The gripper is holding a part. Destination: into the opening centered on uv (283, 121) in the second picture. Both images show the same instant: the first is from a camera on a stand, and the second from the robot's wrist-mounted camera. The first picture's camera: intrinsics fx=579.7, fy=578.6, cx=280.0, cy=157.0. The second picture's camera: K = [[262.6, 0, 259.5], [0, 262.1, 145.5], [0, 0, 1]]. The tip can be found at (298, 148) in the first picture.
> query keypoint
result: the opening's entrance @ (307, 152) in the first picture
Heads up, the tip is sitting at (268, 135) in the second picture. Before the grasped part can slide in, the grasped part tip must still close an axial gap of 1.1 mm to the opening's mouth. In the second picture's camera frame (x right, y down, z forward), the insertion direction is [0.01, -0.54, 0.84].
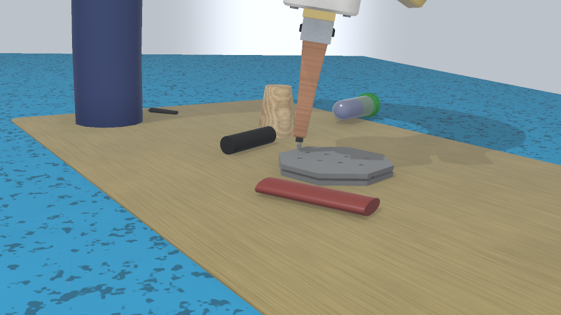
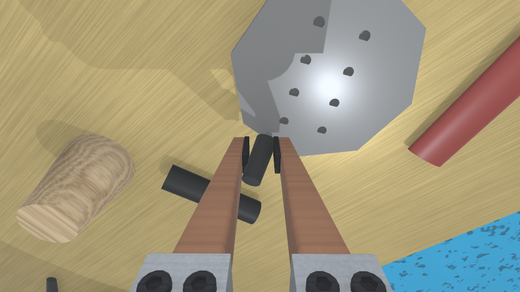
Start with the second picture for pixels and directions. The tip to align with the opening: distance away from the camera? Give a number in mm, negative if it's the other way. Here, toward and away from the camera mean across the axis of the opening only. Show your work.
The second picture: tip at (268, 135), opening at (283, 121)
The first picture: tip at (298, 148), opening at (307, 152)
Let g be the gap along the axis, d the offset away from the second picture's camera, and s the offset to the right in the second picture
s ≈ -8.6 mm
In the second picture it looks 5.7 mm out along the axis: 0.47 g + 0.88 d + 0.06 s = 5.7
In the first picture it looks 2.9 mm out along the axis: 0.97 g - 0.02 d - 0.23 s = 2.9
Solving: g = 1.1 mm, d = 6.5 mm
So: -6.5
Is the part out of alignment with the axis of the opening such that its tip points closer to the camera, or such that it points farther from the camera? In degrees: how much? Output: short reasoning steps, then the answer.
Tip at (268, 135)
30 mm back along its center line: (256, 167)
If it were straight, that would be at (269, 170)
The difference has a component of 3.8 px closer to the camera
At about 1.87 px/mm, that's 3.8 / 1.87 = 2.0 mm
Its back end leans asin(2.0 / 30) = 4° that way, so its tip points farther from the camera
So: farther, 4 degrees
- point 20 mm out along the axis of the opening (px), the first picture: (308, 127)
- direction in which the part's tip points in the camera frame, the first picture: [-0.09, 0.99, 0.05]
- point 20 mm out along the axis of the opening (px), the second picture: (287, 142)
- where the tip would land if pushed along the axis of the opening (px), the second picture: (268, 133)
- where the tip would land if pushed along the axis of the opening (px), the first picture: (298, 149)
